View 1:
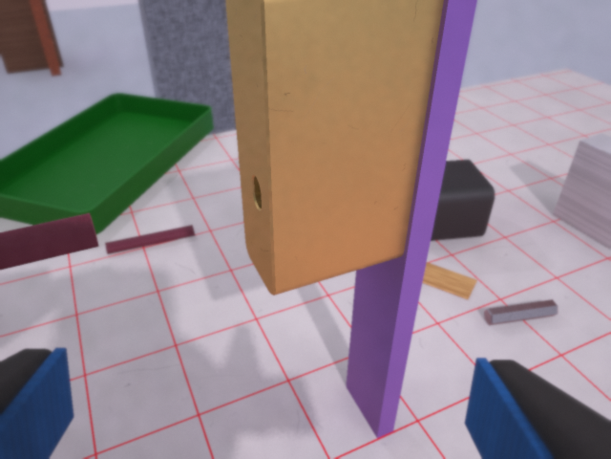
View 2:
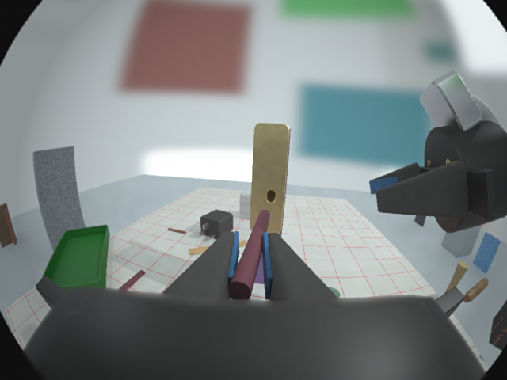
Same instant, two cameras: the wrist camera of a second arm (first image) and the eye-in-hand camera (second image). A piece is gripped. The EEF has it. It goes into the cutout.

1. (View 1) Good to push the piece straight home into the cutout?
Yes. It's lined up and straight, so slide it straight in.
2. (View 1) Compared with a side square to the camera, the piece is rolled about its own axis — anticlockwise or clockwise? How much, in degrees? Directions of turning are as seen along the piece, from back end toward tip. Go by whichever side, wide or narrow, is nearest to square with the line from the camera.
clockwise, 34 deg
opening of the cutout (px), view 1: (256, 193)
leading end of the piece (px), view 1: (94, 230)
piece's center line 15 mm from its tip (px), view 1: (25, 245)
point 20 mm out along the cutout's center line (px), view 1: (182, 209)
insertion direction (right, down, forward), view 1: [0.91, -0.24, 0.34]
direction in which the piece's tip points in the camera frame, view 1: [0.91, -0.24, 0.34]
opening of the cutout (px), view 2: (270, 196)
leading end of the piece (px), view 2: (264, 217)
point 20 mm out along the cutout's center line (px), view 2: (268, 204)
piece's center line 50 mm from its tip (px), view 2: (243, 280)
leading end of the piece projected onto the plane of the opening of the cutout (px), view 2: (270, 196)
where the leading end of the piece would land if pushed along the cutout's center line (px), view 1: (256, 192)
